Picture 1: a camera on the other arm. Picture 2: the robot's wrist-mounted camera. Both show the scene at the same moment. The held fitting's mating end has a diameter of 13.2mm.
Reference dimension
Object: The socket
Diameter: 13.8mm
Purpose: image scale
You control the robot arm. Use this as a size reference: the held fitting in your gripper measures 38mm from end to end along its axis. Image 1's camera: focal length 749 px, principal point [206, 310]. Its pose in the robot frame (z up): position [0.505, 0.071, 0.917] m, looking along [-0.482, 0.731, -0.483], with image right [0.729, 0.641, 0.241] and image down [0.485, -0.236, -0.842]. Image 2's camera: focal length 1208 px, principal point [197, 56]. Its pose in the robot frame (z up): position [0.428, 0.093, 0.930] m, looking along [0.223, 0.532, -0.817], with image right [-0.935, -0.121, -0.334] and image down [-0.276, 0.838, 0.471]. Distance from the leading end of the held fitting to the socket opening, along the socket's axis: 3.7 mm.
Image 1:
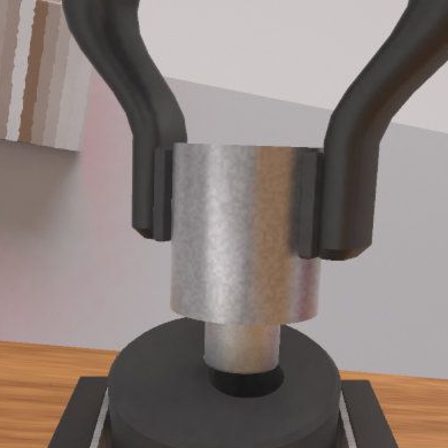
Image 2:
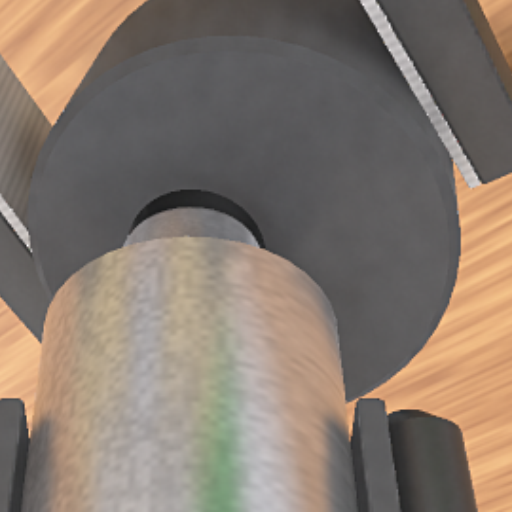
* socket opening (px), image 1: [246, 374]
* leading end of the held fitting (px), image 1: [241, 363]
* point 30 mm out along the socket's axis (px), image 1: [250, 224]
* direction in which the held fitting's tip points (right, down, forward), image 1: [-0.03, 0.98, 0.22]
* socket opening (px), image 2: [196, 252]
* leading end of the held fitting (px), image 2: [191, 254]
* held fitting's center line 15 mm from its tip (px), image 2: [190, 384]
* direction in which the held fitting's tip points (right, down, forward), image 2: [0.00, -0.61, 0.79]
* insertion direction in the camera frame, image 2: [0.15, -0.35, 0.92]
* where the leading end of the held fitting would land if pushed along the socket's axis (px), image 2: [196, 235]
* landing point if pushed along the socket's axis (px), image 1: [240, 380]
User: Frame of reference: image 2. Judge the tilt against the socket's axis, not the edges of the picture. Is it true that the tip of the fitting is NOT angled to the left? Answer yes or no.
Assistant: no
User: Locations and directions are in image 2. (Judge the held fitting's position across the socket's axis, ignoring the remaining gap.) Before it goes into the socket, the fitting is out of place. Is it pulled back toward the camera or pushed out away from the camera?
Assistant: Pulled back
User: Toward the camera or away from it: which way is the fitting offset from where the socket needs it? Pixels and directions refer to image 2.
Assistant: Toward
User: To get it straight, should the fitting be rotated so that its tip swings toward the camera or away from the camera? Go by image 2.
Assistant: Away from the camera
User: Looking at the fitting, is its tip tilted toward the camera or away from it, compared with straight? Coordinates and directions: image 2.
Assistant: toward
